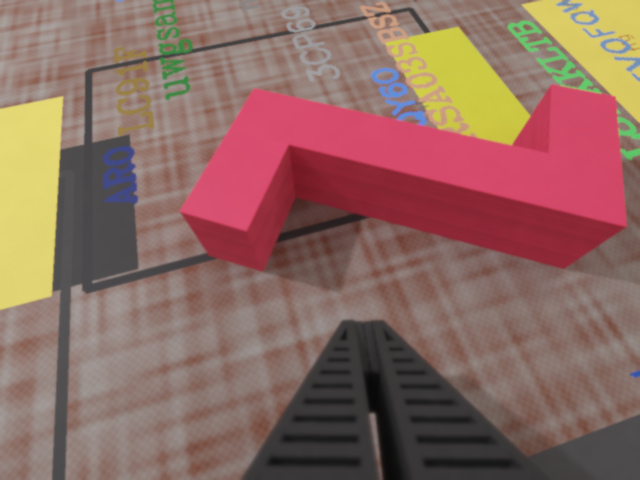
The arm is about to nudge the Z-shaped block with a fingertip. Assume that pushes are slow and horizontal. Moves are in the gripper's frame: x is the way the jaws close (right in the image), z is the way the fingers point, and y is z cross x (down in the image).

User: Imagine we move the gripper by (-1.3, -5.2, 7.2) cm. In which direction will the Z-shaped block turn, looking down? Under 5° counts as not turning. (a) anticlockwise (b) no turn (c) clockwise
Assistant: c
